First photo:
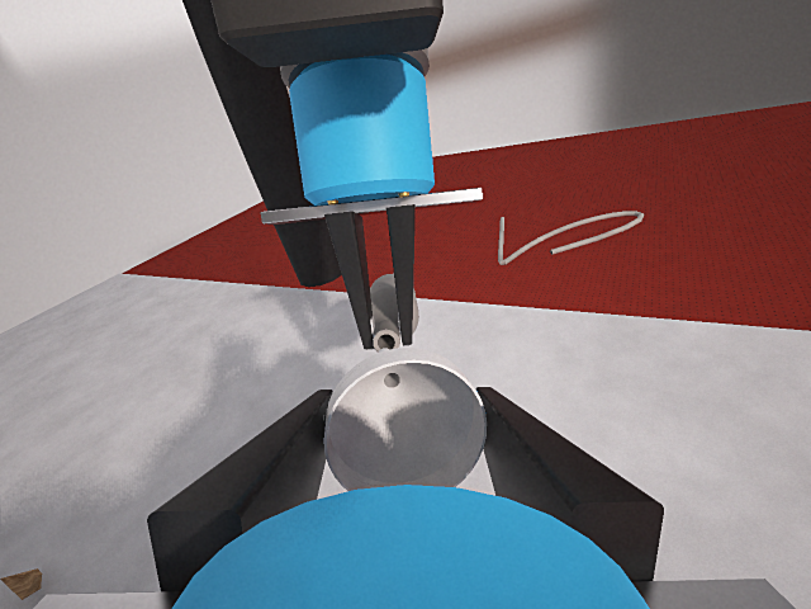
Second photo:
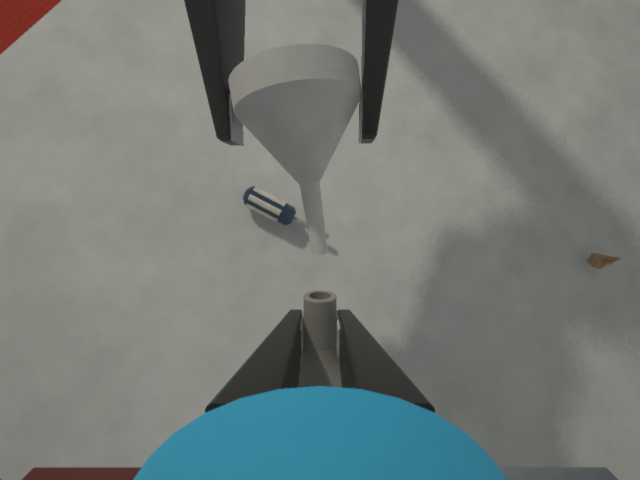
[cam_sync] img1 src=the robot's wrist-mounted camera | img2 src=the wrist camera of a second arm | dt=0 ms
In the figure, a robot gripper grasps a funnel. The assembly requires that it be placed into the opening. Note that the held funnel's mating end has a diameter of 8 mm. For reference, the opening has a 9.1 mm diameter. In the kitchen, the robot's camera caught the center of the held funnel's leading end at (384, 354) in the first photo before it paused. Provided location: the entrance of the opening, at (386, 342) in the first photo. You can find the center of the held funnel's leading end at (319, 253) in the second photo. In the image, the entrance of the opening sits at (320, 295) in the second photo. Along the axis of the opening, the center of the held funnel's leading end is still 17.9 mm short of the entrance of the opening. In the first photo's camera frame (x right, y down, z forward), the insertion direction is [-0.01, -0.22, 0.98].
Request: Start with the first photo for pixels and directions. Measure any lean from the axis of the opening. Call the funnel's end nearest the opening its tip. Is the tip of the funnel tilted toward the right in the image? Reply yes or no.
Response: no
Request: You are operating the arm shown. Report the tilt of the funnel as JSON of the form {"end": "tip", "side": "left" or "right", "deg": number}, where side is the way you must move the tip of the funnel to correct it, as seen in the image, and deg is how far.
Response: {"end": "tip", "side": "right", "deg": 8}
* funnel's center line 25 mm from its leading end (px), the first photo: (391, 376)
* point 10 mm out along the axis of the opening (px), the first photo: (385, 349)
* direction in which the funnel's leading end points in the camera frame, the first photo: [-0.16, -0.23, 0.96]
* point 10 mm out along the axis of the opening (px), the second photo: (320, 272)
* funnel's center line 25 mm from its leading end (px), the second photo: (310, 192)
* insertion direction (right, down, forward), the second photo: [0.00, 0.99, 0.16]
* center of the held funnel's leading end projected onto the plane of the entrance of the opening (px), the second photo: (319, 295)
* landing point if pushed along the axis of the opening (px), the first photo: (386, 342)
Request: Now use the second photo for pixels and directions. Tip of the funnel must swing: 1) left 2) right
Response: 1
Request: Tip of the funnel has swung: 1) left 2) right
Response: 2
